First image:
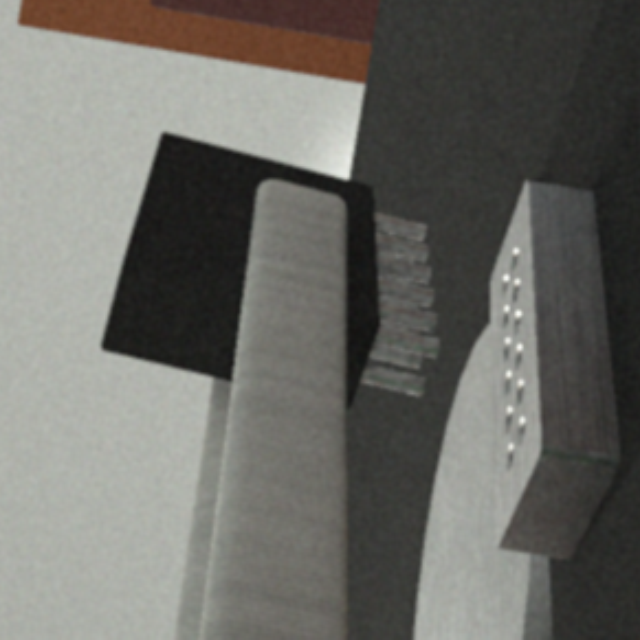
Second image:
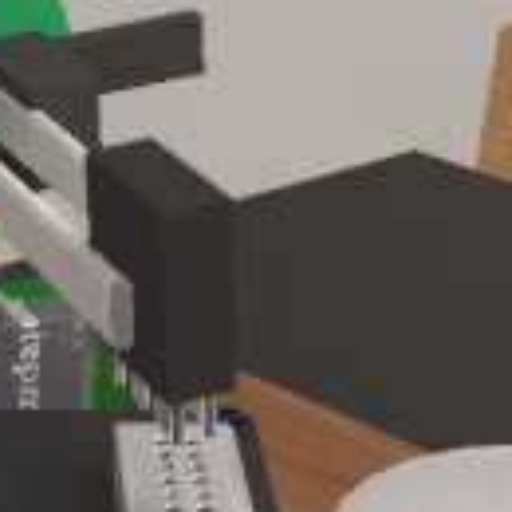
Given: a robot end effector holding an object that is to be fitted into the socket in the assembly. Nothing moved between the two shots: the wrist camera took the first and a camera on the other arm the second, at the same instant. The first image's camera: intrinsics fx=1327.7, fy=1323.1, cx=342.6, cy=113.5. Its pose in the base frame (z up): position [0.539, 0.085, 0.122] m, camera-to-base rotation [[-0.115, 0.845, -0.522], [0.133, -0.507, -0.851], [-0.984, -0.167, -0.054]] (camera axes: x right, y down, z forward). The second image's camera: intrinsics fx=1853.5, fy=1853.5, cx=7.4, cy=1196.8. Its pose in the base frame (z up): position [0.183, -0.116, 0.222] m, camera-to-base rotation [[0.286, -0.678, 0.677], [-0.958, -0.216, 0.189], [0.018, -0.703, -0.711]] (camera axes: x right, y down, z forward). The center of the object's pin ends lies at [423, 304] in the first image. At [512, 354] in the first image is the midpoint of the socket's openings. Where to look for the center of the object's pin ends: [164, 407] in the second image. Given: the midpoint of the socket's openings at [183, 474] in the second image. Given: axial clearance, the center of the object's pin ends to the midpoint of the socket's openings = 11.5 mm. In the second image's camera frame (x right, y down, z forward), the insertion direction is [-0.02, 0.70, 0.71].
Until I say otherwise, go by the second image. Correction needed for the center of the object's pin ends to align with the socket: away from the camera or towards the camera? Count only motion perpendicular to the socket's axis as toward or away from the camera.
Away
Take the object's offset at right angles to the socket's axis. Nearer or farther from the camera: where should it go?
farther
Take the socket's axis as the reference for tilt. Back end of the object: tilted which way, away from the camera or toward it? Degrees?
Toward the camera, 1.6°
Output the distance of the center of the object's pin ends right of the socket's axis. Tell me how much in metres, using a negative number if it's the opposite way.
-0.004
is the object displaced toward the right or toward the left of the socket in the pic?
toward the left
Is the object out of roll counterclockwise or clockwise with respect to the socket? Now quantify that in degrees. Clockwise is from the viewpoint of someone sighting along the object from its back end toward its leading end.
17.6° counterclockwise
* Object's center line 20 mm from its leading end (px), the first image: [256, 262]
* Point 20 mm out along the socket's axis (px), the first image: [344, 327]
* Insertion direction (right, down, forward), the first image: [0.98, 0.17, 0.05]
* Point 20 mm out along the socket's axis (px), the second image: [193, 349]
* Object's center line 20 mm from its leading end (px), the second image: [160, 276]
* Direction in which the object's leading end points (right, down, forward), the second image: [0.09, 0.69, 0.72]
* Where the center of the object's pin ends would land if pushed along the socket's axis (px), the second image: [158, 478]
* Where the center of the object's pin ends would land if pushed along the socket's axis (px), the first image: [520, 320]
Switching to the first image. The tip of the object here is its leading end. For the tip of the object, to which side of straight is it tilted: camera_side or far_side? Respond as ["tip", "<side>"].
["tip", "far_side"]
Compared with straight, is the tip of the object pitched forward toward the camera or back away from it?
The tip is pitched back away from the camera.
